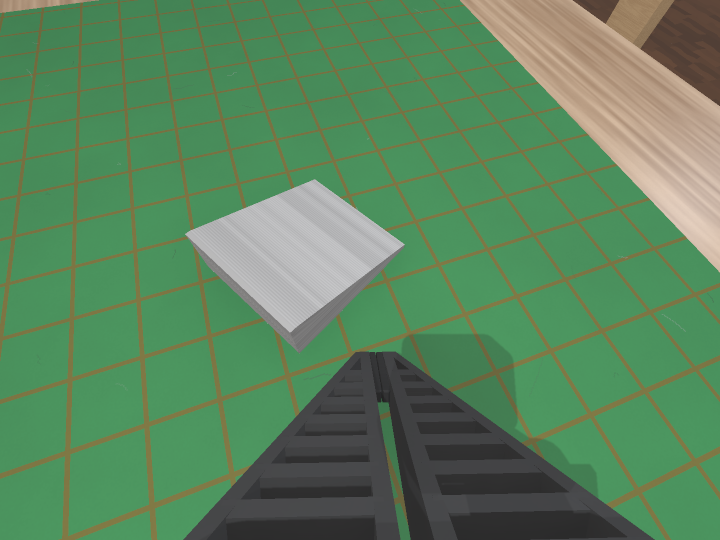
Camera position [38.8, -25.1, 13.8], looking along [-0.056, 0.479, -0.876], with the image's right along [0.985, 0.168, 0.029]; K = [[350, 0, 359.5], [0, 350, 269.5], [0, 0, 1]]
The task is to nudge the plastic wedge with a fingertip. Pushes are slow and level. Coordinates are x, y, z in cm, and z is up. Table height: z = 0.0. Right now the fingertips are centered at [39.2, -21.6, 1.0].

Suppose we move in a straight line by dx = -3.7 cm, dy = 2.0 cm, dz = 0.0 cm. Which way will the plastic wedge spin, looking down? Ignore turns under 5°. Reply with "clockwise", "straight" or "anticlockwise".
clockwise
